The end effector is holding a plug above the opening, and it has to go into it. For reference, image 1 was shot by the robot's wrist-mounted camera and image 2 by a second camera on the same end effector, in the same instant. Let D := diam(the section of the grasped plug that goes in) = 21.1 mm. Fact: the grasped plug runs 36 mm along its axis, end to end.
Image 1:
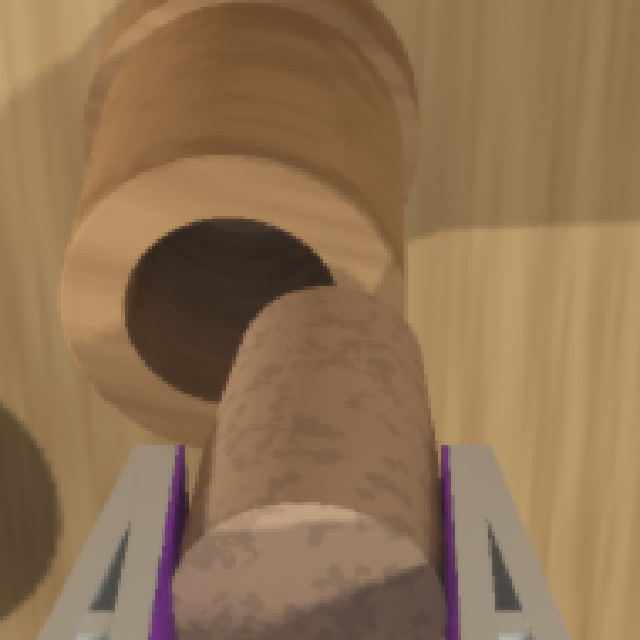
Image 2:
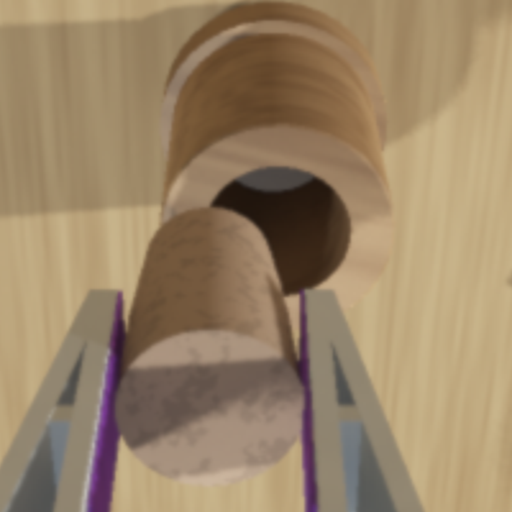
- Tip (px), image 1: (331, 365)
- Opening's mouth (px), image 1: (233, 314)
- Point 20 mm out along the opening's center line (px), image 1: (220, 430)
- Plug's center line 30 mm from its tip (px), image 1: (312, 567)
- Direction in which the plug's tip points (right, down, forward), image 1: [0.04, -0.61, 0.79]
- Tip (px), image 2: (207, 263)
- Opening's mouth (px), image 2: (277, 233)
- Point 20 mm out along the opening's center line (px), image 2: (279, 305)
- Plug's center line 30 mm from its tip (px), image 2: (210, 383)
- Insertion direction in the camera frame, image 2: [0.00, -0.54, 0.84]
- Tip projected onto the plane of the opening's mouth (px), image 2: (209, 232)
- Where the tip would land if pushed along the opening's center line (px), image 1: (332, 315)

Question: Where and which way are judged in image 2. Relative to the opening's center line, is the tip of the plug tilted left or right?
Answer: Left

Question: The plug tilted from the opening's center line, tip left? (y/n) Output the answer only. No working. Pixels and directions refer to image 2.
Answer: Yes

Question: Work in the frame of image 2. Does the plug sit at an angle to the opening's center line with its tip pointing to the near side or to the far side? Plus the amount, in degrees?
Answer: Far side, 1 degree

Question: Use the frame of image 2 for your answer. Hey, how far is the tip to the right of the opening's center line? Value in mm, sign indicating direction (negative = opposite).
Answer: -9.9
